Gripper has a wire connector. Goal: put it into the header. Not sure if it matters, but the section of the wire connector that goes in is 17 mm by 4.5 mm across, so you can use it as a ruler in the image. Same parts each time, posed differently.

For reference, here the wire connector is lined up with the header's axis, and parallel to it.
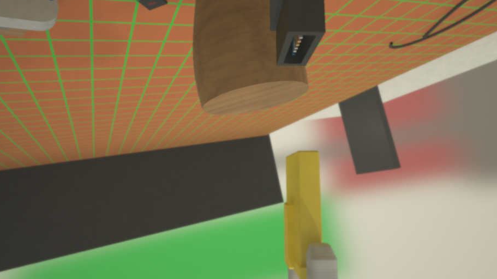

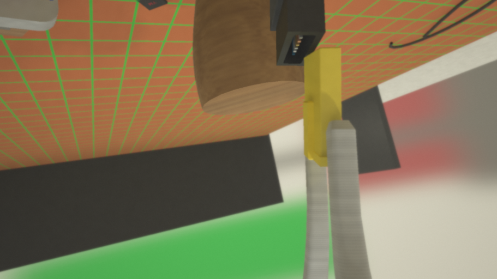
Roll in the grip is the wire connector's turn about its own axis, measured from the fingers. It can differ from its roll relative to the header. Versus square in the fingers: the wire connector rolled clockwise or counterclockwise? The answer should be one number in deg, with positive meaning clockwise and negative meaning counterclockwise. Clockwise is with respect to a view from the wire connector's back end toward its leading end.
0
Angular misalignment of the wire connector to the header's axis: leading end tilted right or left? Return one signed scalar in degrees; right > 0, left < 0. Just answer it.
1
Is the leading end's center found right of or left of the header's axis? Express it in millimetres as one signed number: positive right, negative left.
5.2

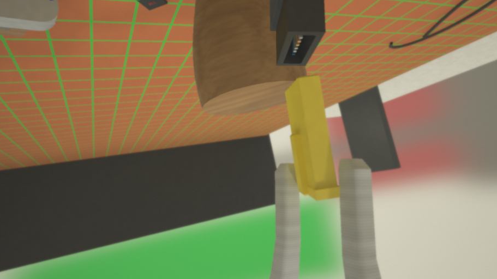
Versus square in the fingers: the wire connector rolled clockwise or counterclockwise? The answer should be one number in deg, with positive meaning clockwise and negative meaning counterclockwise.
-28
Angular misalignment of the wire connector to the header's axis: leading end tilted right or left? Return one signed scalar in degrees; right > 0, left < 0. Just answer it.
-8
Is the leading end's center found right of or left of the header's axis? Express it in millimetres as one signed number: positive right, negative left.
0.3
